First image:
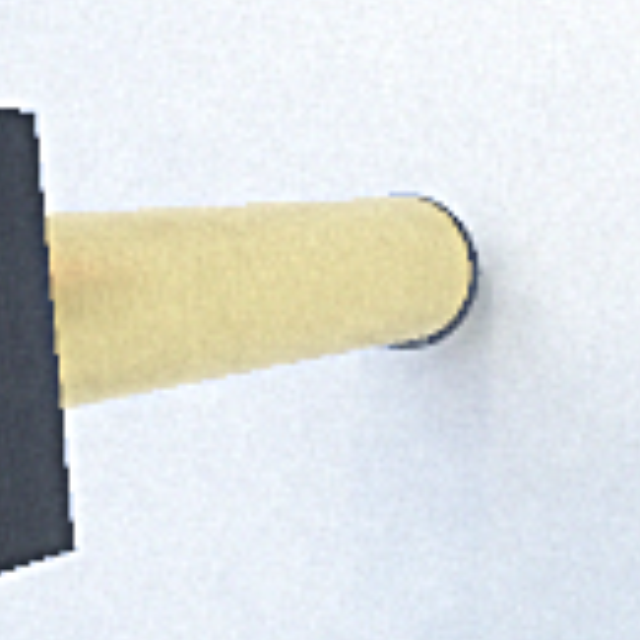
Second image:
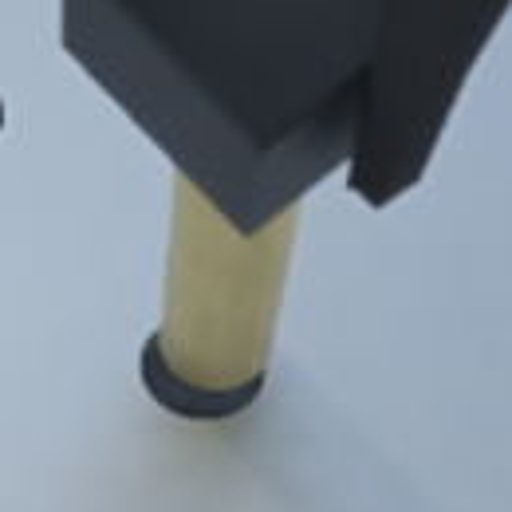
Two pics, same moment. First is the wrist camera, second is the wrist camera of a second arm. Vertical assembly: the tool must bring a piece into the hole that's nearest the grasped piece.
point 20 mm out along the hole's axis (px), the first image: [311, 254]
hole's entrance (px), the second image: [202, 366]
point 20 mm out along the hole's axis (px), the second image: [217, 257]
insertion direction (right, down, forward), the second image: [0.00, 0.56, 0.83]

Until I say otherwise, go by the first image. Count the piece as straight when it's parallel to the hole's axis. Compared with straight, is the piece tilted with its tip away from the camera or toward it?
It's tilted with its tip toward the camera.
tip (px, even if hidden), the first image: [415, 266]
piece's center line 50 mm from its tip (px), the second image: [248, 122]
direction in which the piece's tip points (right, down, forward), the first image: [0.34, -0.20, 0.92]
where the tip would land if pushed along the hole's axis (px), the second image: [213, 354]
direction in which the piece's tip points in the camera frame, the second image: [0.03, 0.40, 0.92]
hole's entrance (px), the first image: [404, 272]
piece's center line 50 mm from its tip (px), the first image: [16, 316]

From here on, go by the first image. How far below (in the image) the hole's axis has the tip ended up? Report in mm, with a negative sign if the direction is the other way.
-0.6
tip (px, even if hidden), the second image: [214, 343]

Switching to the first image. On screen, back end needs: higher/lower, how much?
Higher, 9°

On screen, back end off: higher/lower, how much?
Lower, 9°
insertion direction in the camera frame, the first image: [0.21, -0.08, 0.97]
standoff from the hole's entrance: 2.3 mm
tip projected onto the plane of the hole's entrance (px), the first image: [424, 268]

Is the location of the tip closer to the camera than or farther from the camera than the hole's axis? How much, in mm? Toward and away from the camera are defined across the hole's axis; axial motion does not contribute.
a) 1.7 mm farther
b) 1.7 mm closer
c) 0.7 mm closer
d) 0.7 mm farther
b

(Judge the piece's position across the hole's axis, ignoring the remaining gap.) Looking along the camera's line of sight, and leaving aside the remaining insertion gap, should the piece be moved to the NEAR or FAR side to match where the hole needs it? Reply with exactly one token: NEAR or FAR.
FAR
